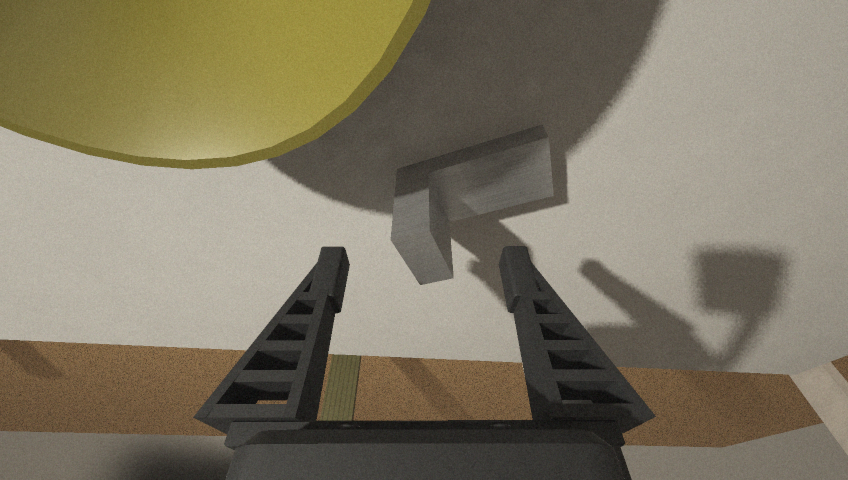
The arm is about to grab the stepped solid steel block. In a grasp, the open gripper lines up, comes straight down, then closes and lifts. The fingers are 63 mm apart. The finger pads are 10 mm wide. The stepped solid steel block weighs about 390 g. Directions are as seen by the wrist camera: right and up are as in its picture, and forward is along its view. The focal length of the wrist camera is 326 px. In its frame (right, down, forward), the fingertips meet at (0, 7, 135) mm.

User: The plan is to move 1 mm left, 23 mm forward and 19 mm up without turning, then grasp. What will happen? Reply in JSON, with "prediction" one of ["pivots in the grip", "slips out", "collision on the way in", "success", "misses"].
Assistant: {"prediction": "success"}

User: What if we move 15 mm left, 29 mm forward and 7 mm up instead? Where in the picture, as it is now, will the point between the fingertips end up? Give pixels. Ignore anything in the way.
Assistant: (393, 238)

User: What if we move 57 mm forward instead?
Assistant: (424, 251)

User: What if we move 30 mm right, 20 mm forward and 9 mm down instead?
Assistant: (486, 271)

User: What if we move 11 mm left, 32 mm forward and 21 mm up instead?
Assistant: (403, 212)
